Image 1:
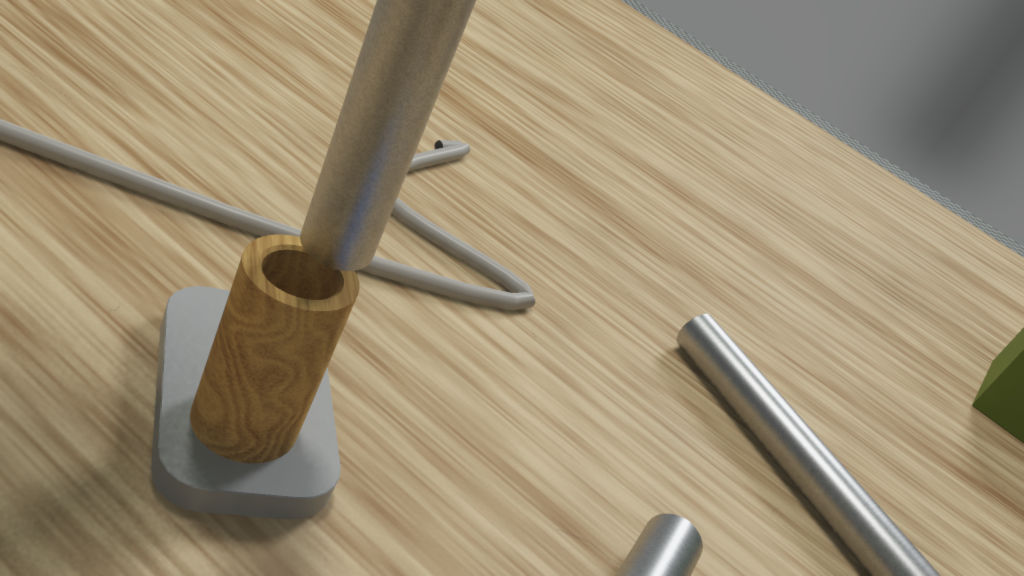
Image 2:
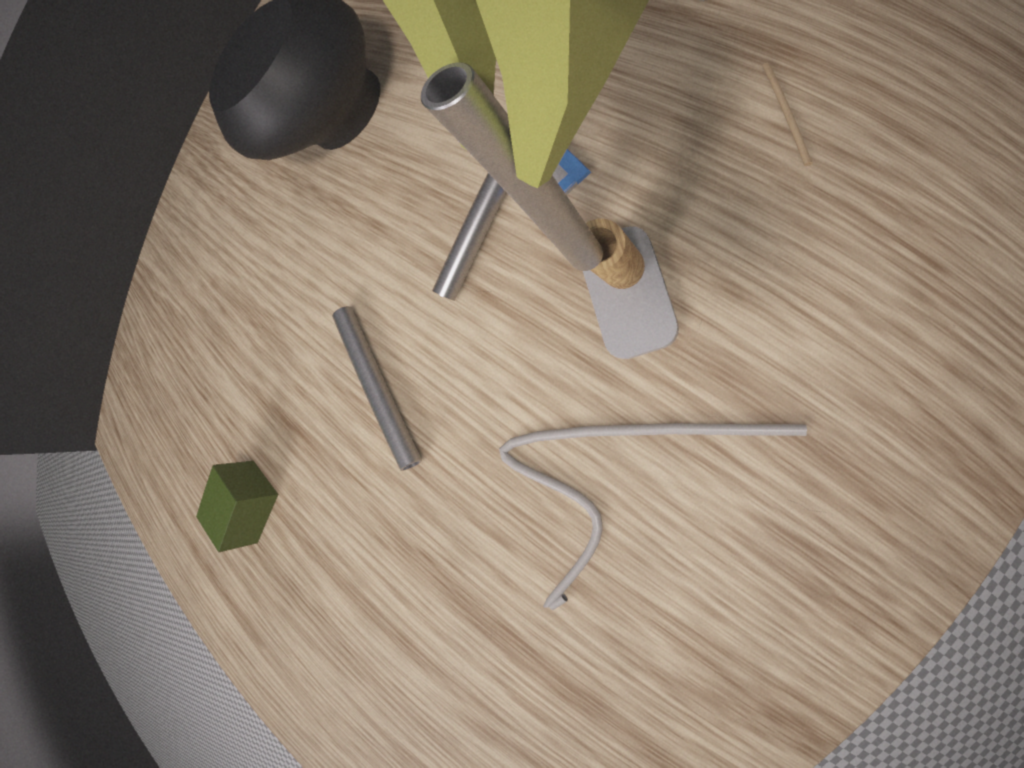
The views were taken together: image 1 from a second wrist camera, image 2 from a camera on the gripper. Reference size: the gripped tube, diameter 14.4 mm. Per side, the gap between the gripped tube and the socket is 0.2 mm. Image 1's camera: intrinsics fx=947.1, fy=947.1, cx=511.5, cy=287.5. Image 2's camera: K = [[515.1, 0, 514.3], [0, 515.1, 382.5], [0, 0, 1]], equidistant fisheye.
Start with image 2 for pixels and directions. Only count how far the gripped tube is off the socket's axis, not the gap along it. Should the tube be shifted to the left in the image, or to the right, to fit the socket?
It should be shifted to the right.
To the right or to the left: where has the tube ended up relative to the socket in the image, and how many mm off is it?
To the left, 4 mm
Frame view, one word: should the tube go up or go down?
up
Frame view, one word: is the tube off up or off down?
down
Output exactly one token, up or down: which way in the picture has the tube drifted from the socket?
down
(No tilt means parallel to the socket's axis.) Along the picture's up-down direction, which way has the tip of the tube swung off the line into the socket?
Downward
